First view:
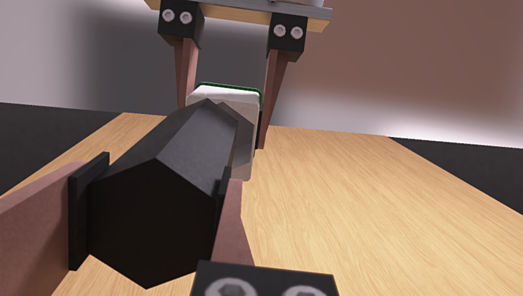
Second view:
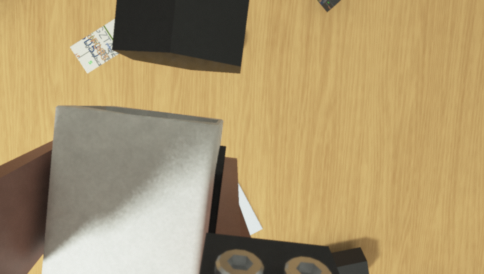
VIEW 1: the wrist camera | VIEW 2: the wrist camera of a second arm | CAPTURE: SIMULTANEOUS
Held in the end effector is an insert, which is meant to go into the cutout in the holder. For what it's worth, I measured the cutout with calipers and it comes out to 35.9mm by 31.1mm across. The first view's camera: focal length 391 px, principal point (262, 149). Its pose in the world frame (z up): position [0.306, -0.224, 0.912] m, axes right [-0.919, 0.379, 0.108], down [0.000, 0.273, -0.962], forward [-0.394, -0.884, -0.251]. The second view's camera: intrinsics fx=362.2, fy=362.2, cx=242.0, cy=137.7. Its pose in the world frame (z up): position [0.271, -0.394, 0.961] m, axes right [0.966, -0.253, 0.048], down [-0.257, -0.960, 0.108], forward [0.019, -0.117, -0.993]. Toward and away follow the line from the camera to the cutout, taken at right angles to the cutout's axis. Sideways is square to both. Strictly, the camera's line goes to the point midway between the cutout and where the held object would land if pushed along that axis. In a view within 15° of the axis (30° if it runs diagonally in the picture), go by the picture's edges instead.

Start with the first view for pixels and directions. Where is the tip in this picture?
(203, 134)
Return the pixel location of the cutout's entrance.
(219, 139)
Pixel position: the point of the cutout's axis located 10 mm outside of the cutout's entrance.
(216, 145)
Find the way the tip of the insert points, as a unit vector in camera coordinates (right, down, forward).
[-0.01, -0.27, 0.96]
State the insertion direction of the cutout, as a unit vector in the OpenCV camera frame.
[-0.01, -0.27, 0.96]
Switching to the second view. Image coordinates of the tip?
(182, 63)
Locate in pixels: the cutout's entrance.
(156, 113)
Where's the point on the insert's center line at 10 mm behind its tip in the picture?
(187, 20)
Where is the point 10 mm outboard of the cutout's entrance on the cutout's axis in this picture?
(160, 73)
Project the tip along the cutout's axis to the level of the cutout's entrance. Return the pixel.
(176, 117)
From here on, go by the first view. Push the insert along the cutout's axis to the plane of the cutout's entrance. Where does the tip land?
(207, 128)
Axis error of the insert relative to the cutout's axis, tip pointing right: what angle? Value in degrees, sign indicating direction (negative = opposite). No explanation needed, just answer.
0
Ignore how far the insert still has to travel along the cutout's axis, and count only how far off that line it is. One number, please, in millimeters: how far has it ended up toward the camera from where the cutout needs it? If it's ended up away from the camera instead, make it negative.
+3 mm
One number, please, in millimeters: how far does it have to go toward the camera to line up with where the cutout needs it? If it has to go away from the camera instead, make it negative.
-3 mm
